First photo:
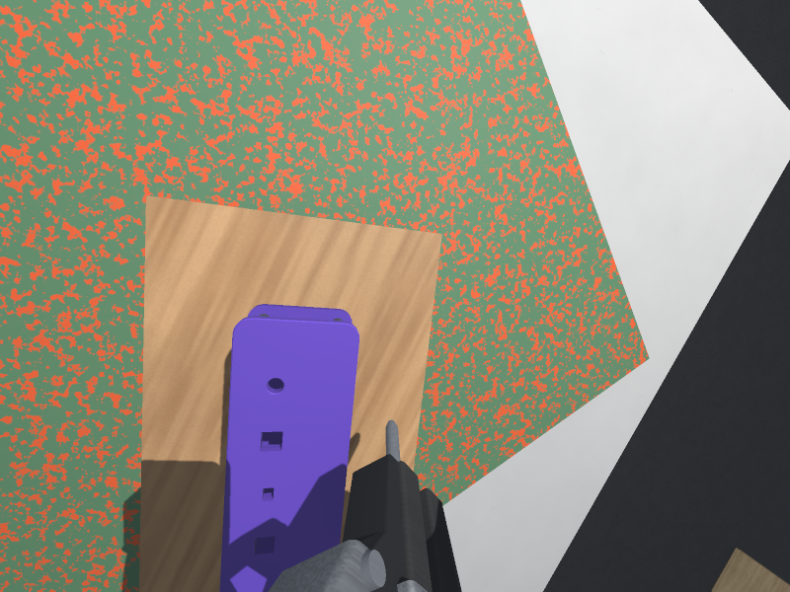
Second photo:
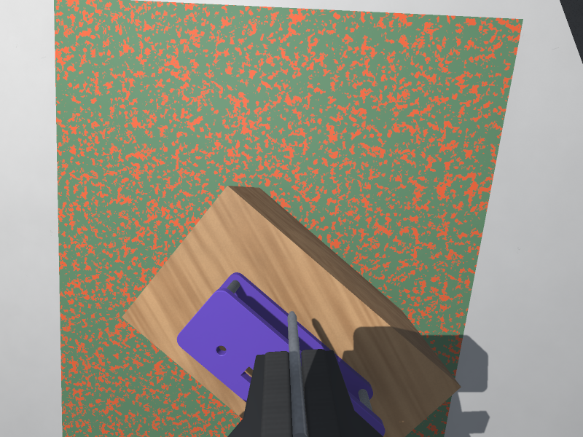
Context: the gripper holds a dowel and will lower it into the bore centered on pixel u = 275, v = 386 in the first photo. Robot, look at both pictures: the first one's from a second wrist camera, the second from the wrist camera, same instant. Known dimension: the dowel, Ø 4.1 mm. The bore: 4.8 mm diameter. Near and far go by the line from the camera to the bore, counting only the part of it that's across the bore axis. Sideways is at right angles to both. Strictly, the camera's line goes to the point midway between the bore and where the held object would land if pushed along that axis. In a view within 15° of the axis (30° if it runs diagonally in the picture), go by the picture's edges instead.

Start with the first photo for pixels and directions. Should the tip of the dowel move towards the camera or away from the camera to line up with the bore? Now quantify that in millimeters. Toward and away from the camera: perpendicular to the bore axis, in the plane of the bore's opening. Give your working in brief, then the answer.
The first photo: tip at (391,422), bore at (275,386)
The second photo: tip at (291,313), bore at (221,350)
Let g be the gap along the axis, d the offset away from the first photo's camera, and s the offset to the right in the first photo
s ≈ 34.2 mm
In the first photo it looks 4.4 mm out along the axis: 0.4 g + 0.84 d - 0.36 s = 4.4
In the second photo it looks -26.1 mm out along the axis: 0.63 g - 0.77 s = -26.1
Solving: g = 0.4 mm, d = 19.7 mm
Answer: Towards, 19.7 mm
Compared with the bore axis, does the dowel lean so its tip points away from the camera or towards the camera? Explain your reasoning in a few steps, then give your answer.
Tip at (391,422)
10 mm back along its center line: (392,447)
If it were straight, that would be at (398,439)
The difference has a component of 7.4 px away from the camera
At about 2.99 px/mm, that's 7.4 / 2.99 = 2.5 mm
Its back end leans asin(2.5 / 10) = 14° that way, so its tip points towards the camera
Answer: Towards
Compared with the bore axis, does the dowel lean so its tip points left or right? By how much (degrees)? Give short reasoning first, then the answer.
Tip at (391,422)
10 mm back along its center line: (392,447)
If it were straight, that would be at (398,439)
The difference has a component of 6.6 px left
At about 3.25 px/mm, that's 6.6 / 3.25 = 2.0 mm
Its back end leans asin(2.0 / 10) = 12° that way, so its tip points right
Answer: Right, 12°
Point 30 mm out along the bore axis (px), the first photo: (259,442)
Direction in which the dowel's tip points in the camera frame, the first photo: [-0.05, -0.40, 0.92]
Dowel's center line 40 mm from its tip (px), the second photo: (298,412)
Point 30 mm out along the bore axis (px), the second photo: (190,406)
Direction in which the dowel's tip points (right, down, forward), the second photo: [-0.05, -0.40, 0.92]
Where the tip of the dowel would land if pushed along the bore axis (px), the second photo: (291,312)
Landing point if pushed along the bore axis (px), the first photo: (391,421)
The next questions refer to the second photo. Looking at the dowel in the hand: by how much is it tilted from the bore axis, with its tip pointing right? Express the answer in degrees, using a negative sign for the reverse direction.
-12
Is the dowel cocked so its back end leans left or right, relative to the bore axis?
Right
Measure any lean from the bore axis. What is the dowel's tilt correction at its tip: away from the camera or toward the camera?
The tip needs 14° away from the camera.
